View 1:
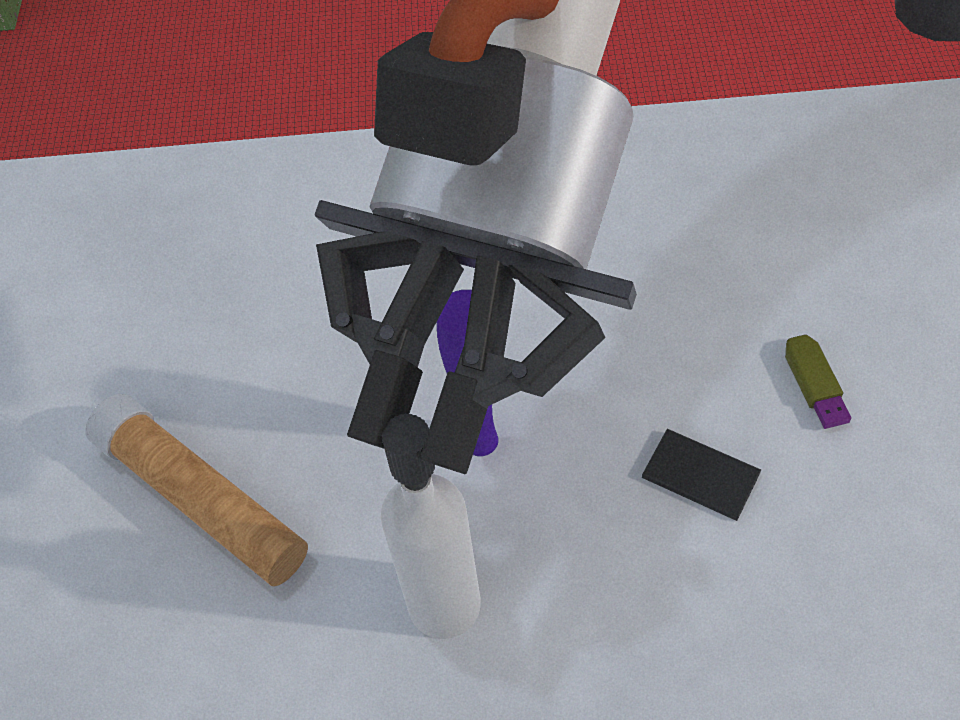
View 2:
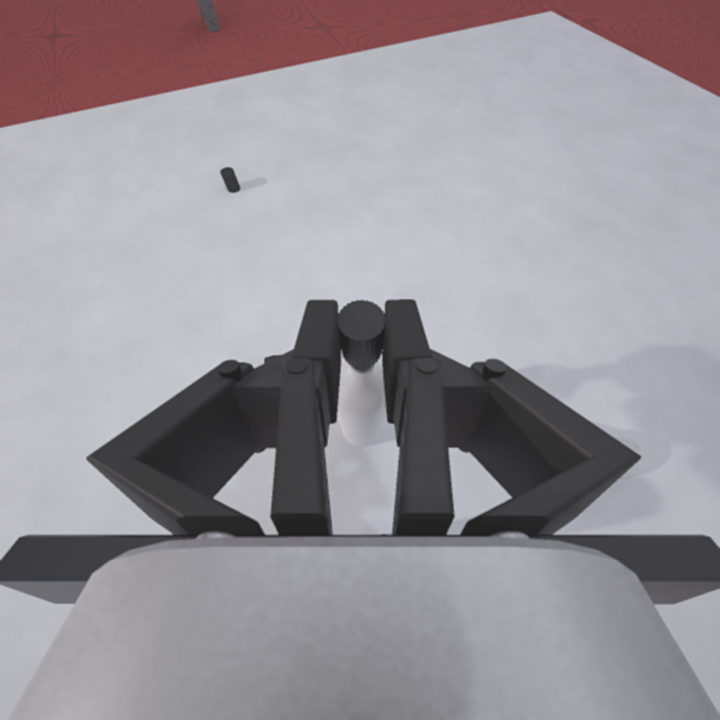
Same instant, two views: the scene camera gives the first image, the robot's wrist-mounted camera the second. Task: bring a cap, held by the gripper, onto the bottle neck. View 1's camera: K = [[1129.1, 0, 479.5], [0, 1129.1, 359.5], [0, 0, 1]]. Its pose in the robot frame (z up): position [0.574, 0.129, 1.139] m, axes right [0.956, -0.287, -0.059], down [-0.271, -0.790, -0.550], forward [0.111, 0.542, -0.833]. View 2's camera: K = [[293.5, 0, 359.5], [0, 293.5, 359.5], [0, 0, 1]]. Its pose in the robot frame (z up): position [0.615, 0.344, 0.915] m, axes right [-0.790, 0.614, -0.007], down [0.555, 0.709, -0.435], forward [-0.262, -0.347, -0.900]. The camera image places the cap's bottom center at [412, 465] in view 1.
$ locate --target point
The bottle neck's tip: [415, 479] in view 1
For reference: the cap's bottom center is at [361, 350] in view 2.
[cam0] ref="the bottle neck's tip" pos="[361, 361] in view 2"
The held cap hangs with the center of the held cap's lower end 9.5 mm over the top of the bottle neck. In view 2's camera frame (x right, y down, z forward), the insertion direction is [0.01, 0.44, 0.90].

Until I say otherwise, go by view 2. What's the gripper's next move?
It's lined up and straight, so push it straight on.
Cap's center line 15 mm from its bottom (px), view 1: [407, 442]
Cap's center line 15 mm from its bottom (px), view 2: [361, 328]
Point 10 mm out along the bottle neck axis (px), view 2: [361, 349]
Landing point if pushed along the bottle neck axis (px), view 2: [361, 361]
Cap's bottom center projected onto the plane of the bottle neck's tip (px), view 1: [415, 479]
